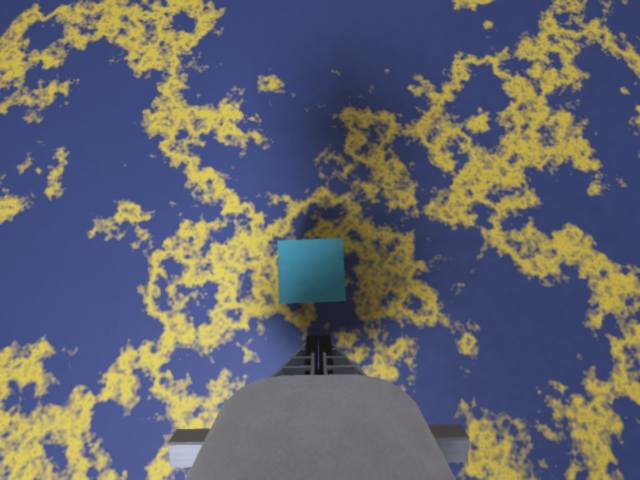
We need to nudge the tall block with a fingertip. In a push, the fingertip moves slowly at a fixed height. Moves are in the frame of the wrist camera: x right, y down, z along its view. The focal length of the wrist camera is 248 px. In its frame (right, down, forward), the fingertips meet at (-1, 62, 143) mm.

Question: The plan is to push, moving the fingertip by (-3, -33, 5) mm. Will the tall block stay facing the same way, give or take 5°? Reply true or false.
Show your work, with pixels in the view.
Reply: The push goes from (318, 348) to (314, 289).
In the view, it goes mostly up.
The center of mass is at (312, 272).
The push's line passes through the center of mass.
Pushing up, through the center of mass, slides it with almost no turn.
Answer: true
